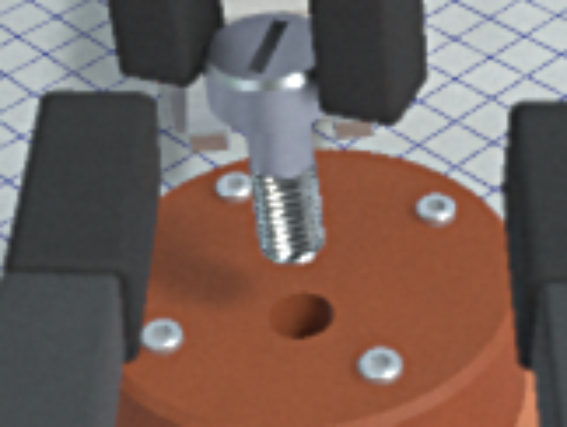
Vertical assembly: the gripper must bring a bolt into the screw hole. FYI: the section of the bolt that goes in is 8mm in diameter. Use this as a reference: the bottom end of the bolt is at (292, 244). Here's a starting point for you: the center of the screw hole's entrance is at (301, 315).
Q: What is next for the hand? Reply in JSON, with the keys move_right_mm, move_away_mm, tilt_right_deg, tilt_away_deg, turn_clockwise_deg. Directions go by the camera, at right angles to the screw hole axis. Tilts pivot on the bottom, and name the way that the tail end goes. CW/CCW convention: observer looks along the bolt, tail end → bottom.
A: {"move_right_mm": 0.1, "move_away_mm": 0.1, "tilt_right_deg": 0, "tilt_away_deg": 0, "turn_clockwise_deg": 0}
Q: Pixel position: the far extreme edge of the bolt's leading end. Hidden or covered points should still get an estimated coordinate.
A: (289, 224)
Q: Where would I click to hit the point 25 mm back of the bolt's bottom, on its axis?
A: (271, 76)
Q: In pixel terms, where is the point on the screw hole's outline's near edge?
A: (303, 338)
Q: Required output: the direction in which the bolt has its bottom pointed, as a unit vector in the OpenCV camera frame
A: [0.08, 0.77, 0.63]
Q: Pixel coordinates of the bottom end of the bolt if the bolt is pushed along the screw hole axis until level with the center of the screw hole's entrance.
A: (300, 316)
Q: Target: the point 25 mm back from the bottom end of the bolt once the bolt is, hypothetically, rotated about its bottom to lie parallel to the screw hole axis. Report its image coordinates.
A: (271, 76)
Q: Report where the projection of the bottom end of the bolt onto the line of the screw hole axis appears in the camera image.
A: (292, 244)
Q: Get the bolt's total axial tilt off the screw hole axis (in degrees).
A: 0°
